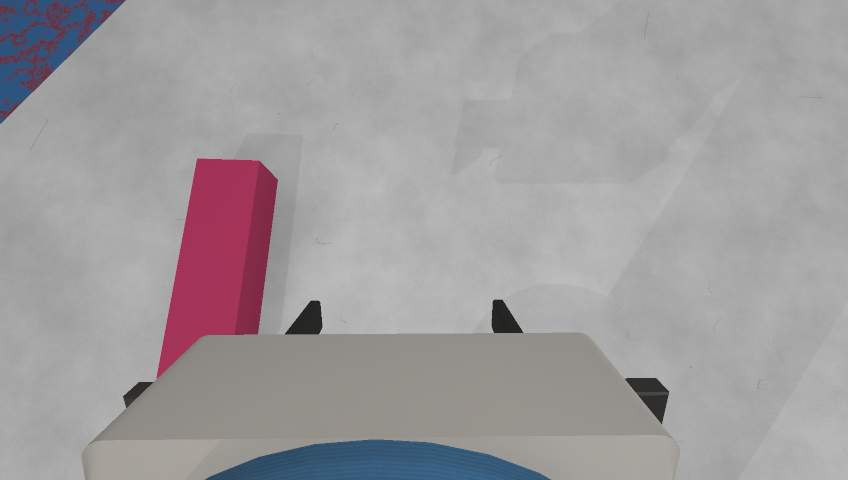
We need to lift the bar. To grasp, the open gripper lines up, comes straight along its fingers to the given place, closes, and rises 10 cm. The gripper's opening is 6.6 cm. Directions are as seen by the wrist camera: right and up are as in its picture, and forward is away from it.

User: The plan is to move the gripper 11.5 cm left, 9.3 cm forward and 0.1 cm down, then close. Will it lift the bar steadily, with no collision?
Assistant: Yes.

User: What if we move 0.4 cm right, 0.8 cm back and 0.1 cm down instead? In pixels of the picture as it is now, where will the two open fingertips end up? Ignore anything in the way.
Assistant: [326, 323] and [506, 321]

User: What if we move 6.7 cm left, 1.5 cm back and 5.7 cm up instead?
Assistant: [117, 157] and [308, 157]

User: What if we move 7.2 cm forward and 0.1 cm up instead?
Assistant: [355, 288] and [469, 287]

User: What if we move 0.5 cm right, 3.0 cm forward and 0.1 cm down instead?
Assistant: [349, 304] and [490, 303]
